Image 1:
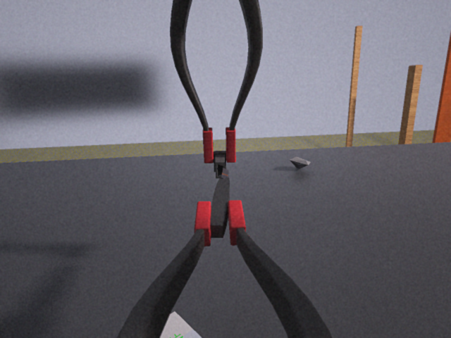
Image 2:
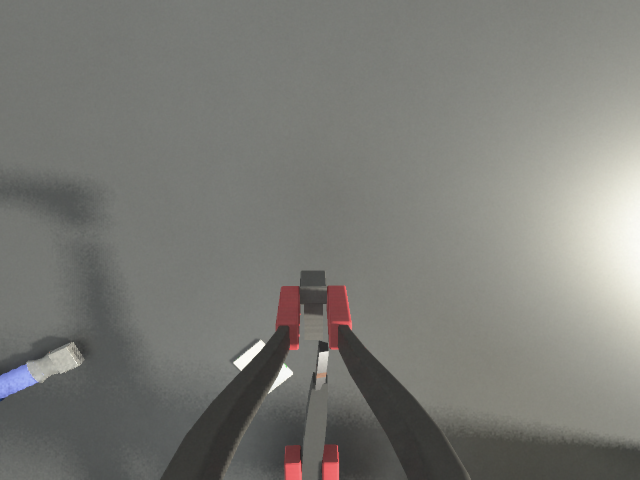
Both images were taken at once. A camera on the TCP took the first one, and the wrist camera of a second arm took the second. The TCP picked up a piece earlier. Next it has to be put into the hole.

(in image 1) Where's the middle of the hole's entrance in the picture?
(220, 170)
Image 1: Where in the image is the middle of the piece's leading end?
(226, 173)
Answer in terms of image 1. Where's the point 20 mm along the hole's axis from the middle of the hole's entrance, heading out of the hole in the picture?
(220, 180)
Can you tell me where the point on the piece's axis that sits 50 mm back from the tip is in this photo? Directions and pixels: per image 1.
(220, 206)
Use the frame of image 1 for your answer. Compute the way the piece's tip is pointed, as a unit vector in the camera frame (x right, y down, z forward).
[0.06, -0.36, 0.93]
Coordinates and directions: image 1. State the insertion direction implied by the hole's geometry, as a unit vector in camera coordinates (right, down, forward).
[-0.03, -0.37, 0.93]
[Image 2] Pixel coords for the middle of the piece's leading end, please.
(323, 346)
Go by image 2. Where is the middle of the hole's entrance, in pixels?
(313, 331)
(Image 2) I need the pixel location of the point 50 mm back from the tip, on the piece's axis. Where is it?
(313, 441)
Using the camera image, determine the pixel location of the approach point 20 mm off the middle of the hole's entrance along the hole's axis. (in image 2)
(314, 372)
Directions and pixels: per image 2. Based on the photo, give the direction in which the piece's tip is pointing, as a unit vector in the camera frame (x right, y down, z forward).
[0.09, -0.95, -0.30]
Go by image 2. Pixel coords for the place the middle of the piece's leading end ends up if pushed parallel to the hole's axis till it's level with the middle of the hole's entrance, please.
(323, 331)
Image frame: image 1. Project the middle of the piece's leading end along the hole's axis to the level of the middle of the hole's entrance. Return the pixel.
(225, 170)
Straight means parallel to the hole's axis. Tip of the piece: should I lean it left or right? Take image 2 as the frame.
Left.
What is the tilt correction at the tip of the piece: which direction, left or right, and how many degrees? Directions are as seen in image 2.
Left, 6°
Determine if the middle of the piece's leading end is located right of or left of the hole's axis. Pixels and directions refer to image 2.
Right
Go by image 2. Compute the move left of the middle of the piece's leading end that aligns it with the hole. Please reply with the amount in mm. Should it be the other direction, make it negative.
4
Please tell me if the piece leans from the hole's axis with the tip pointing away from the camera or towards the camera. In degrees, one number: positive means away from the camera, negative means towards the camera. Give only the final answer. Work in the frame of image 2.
1
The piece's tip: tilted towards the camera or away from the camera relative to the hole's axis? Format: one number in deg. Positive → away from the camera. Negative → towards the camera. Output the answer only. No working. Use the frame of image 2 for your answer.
1
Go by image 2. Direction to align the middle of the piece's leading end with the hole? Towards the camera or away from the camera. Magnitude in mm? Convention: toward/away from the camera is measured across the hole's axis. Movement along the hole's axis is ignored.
0 mm
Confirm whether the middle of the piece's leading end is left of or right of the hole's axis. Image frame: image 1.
Right
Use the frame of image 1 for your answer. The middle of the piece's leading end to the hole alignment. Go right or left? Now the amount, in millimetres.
Left, 4 mm
